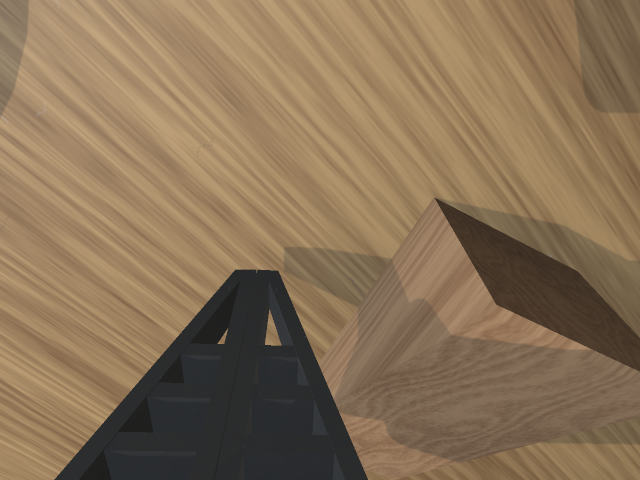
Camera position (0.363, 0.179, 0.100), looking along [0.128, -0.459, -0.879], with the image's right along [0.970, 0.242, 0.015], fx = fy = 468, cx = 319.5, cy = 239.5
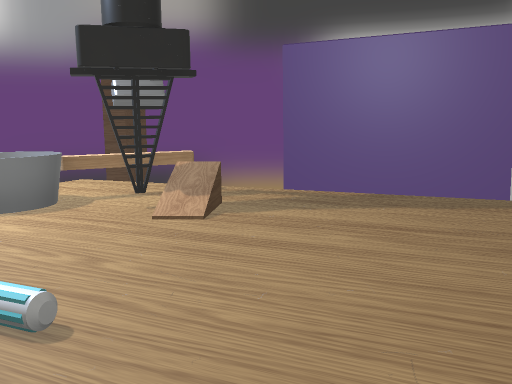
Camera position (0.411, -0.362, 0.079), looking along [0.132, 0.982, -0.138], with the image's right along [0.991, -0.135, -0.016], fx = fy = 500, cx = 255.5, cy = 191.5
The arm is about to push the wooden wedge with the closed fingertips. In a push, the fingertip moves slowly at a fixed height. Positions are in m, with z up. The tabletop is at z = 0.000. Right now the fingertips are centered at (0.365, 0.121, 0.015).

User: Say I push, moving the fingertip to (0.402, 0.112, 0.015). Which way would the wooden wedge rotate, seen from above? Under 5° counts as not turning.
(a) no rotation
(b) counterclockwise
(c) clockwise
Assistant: a

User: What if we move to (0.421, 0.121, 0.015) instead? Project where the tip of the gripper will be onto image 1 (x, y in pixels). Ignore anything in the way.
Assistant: (494, 330)

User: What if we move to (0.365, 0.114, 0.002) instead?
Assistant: (257, 277)
